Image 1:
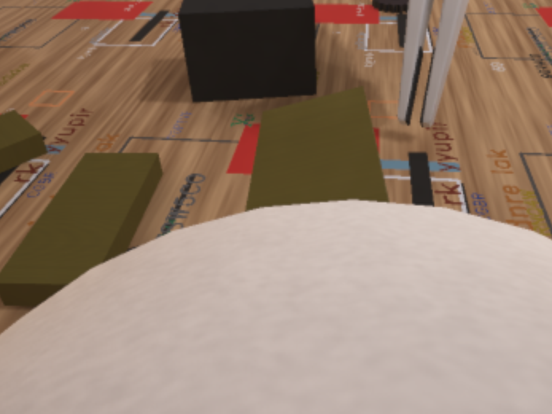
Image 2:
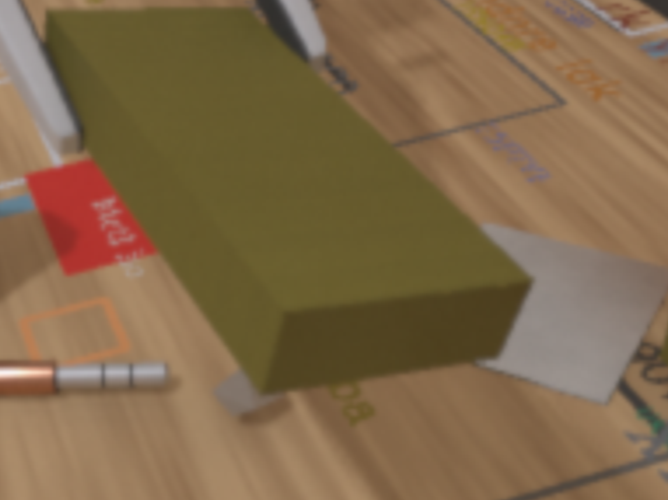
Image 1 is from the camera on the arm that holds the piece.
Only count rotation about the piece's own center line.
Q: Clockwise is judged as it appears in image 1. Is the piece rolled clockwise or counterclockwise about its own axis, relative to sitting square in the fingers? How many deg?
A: 16° counterclockwise
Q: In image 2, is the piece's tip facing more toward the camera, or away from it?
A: toward
